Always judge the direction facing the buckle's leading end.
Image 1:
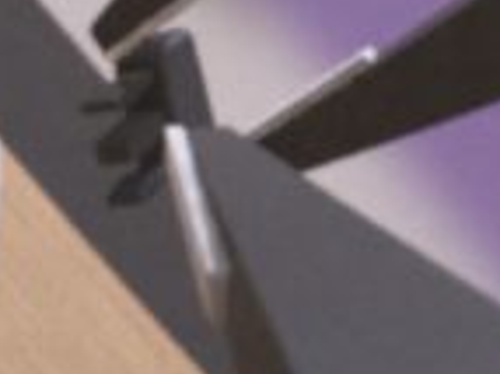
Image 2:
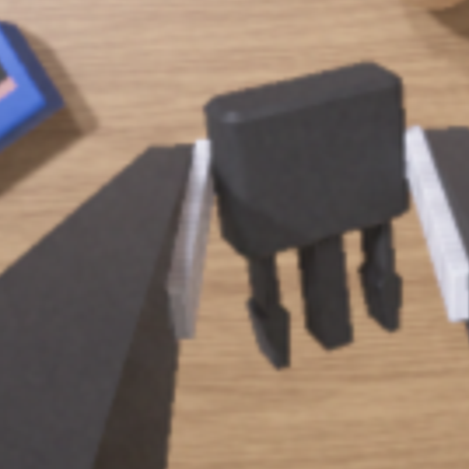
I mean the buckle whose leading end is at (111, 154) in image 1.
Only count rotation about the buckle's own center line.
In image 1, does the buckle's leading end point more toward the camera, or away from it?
toward
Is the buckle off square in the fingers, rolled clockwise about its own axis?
yes
